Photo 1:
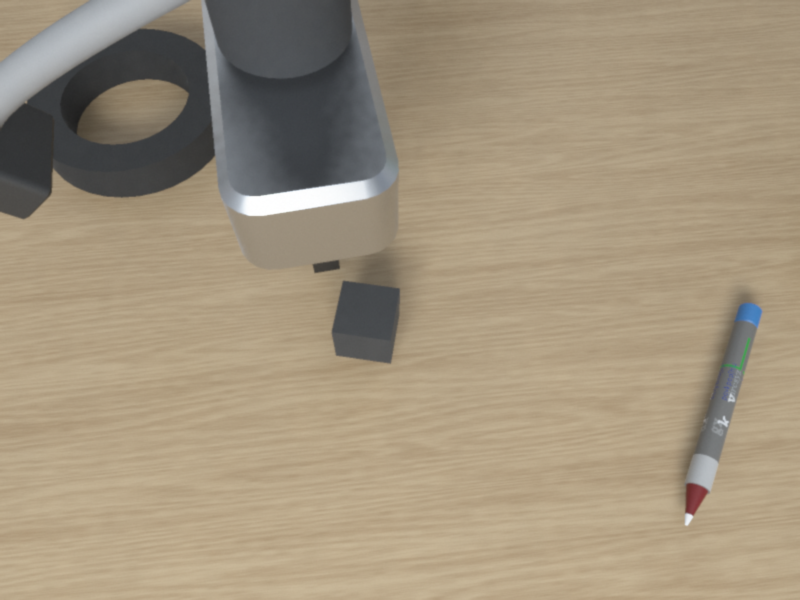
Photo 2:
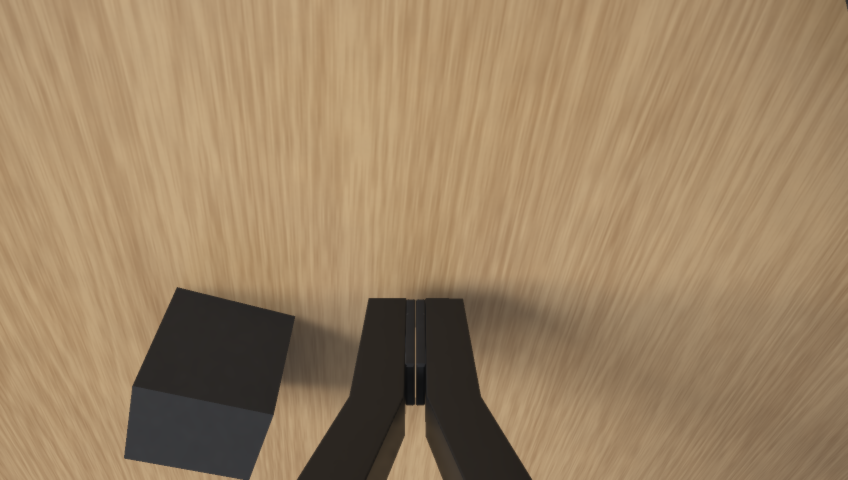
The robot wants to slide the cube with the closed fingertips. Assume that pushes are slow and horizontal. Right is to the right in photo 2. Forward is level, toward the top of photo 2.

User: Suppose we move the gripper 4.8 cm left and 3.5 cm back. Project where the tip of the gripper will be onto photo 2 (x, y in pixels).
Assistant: (243, 408)

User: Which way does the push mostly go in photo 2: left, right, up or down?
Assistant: left

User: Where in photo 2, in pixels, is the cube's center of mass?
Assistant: (213, 384)

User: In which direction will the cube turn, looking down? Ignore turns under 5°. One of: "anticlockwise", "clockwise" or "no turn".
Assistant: clockwise

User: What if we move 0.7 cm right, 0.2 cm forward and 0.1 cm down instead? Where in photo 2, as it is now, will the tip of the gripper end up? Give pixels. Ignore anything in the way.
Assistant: (444, 310)

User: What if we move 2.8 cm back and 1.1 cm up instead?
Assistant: (416, 427)
